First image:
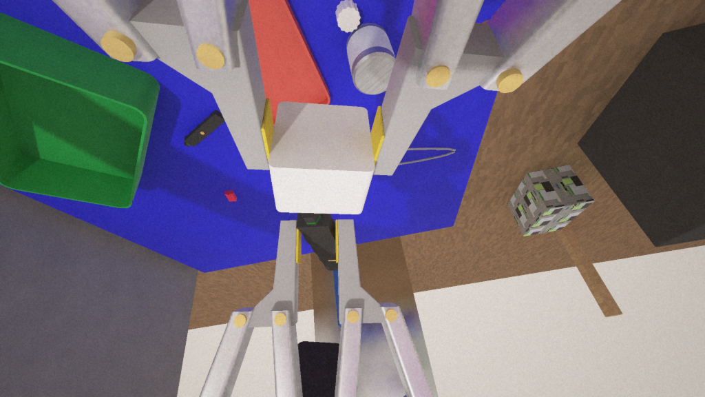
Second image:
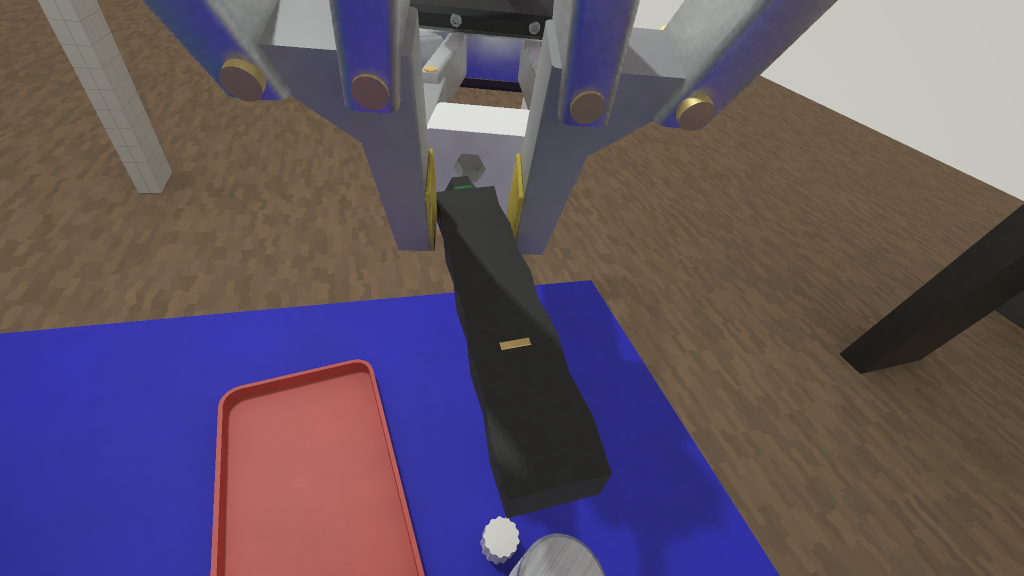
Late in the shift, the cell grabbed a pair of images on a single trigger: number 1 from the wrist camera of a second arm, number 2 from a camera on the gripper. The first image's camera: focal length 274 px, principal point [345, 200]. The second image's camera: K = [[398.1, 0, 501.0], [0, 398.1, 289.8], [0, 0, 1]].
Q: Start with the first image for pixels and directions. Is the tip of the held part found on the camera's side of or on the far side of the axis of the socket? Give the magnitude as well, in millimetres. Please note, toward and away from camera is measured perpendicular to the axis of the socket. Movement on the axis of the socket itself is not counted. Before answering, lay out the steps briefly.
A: The first image: leading end at [308, 210], socket at [312, 190]
The second image: leading end at [460, 188], socket at [469, 168]
Let g be the gap along the axis, d the offset away from the first image's camera, and s the offset to the right in the first image
s ≈ -1.4 mm
In the first image it looks 7.9 mm out along the axis: 0.61 g - 0.8 d - 0.01 s = 7.9
In the second image it looks 5.1 mm out along the axis: 0.41 g + 0.91 d - 0.11 s = 5.1
Solving: g = 12.6 mm, d = -0.2 mm
Answer: camera's side, 0.2 mm
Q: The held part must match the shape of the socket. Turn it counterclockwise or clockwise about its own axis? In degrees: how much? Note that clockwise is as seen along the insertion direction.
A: clockwise, 3°
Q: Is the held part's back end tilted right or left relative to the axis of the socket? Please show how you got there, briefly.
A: Leading end at [308, 210]
50 mm back along its center line: [332, 252]
If it were straight, that would be at [308, 260]
The difference has a component of 23.7 px right
At about 1.82 px/mm, that's 23.7 / 1.82 = 13.0 mm
Its back end leans asin(13.0 / 50) = 15° that way, so its leading end points left
Answer: right
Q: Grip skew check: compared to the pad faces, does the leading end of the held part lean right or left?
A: left
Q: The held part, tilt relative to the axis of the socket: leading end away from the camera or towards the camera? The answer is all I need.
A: towards
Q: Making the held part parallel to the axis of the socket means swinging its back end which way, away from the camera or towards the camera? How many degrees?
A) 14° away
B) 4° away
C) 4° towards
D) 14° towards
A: C
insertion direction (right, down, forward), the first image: [0.11, -0.58, -0.81]
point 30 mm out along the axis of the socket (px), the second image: [458, 227]
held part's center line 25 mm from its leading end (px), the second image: [480, 253]
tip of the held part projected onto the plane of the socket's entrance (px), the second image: [464, 166]
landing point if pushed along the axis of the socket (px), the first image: [308, 191]
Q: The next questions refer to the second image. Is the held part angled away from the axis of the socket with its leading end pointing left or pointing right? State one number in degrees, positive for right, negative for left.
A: -16
